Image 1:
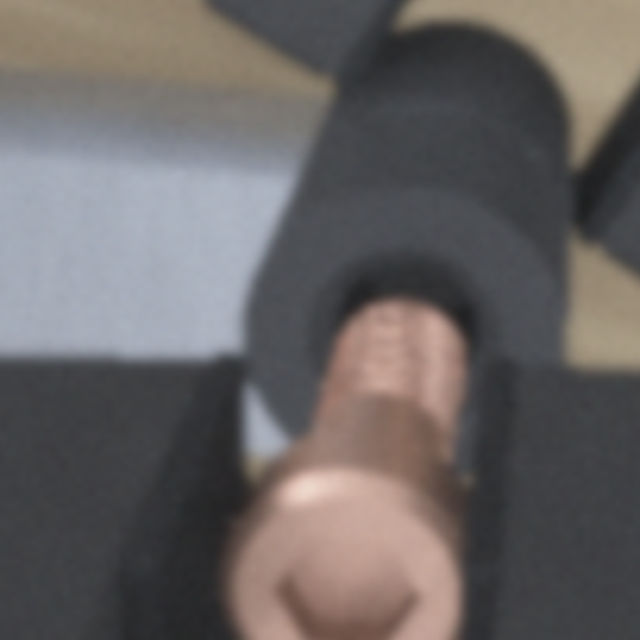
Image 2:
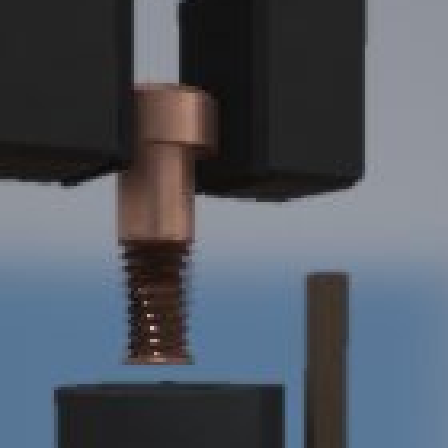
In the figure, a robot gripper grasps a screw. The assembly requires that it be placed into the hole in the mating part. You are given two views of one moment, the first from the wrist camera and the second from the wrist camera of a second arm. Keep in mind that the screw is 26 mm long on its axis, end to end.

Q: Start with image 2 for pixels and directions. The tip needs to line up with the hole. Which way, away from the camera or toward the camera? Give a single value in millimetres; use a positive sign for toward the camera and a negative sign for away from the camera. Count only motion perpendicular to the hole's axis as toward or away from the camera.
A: 0
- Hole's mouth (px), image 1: [404, 340]
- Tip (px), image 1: [401, 357]
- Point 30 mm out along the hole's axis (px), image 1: [343, 610]
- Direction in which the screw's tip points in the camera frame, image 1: [-0.01, -0.26, 0.97]
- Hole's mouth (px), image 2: [158, 387]
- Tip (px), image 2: [158, 363]
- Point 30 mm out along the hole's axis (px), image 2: [154, 82]
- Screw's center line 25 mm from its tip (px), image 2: [154, 109]
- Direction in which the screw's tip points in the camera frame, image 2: [0.00, 0.99, 0.12]
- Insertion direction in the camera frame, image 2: [0.00, 0.99, 0.12]
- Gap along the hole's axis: 2 mm
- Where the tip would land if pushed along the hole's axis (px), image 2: [158, 387]
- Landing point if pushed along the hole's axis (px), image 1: [404, 340]
